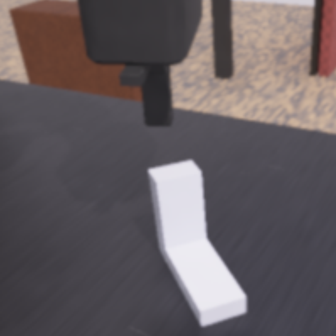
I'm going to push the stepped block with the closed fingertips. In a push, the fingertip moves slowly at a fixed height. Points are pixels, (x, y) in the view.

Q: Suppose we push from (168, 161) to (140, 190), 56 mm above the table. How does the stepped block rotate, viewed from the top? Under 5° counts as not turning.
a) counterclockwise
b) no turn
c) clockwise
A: a
